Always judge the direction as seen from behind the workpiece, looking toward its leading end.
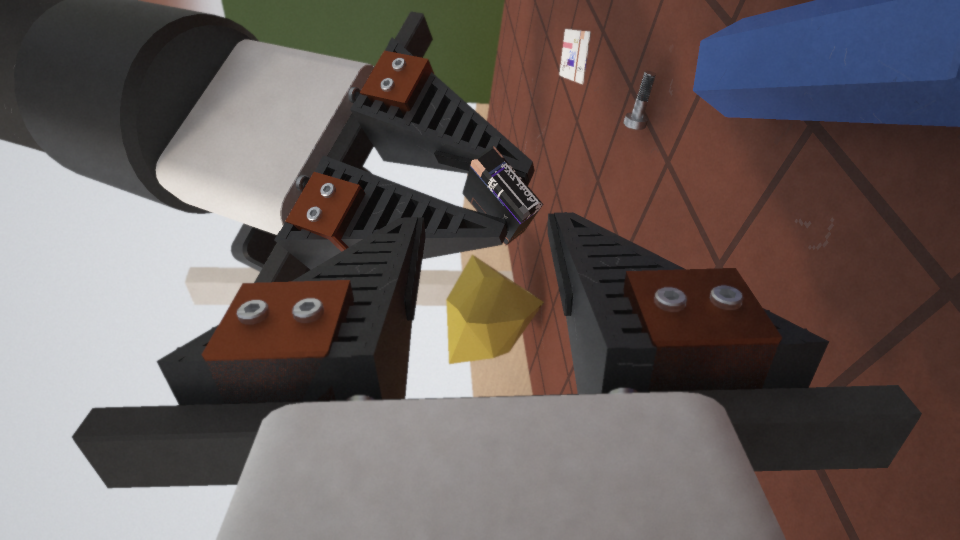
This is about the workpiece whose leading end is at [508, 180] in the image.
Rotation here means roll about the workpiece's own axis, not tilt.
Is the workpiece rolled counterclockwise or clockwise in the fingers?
Counterclockwise
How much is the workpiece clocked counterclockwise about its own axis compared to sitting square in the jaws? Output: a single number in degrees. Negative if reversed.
27.1
